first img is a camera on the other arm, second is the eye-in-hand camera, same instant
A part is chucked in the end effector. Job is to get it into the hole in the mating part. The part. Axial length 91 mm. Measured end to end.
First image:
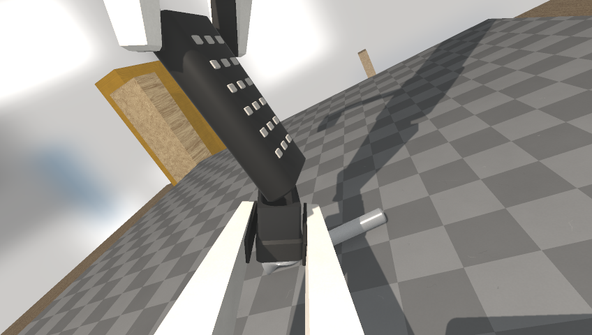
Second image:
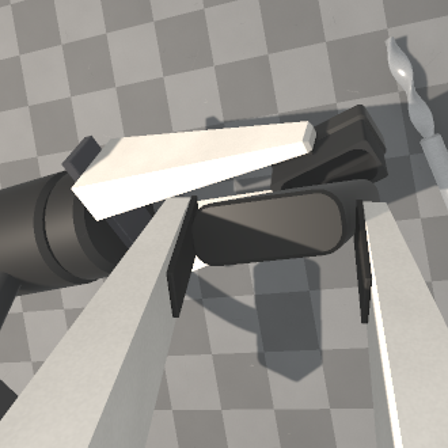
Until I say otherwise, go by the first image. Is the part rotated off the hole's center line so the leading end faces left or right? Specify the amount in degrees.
Right, 35°

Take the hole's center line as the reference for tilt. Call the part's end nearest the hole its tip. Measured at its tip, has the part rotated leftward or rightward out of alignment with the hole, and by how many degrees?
Rightward, 35°

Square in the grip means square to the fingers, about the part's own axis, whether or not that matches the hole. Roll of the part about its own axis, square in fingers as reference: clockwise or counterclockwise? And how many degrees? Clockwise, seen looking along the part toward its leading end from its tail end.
Counterclockwise, 9°

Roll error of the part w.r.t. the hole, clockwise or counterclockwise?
Clockwise

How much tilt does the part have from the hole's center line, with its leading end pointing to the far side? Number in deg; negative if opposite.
-4

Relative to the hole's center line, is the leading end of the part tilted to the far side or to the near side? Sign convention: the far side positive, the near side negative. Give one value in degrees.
-4

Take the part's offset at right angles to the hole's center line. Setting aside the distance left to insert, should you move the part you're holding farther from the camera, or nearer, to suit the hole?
Farther

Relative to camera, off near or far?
Near

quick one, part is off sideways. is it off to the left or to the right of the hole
to the right

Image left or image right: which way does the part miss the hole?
Image right

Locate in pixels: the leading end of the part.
(289, 179)

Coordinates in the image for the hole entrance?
(277, 187)

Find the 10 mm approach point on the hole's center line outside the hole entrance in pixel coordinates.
(277, 170)

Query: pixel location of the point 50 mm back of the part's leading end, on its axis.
(231, 100)

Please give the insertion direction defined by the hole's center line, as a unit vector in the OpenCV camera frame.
[-0.01, 0.95, 0.32]

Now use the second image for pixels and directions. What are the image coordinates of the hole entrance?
(328, 181)

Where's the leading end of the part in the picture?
(328, 203)

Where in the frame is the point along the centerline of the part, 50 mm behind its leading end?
(301, 214)

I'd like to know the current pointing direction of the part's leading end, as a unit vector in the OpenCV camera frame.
[0.26, 0.07, 0.96]

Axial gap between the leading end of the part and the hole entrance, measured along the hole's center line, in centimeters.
0.64 cm

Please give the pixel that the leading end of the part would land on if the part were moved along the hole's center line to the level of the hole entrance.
(328, 194)

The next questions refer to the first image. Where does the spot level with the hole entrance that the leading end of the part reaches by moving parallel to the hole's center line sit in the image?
(289, 189)

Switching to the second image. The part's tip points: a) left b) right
b
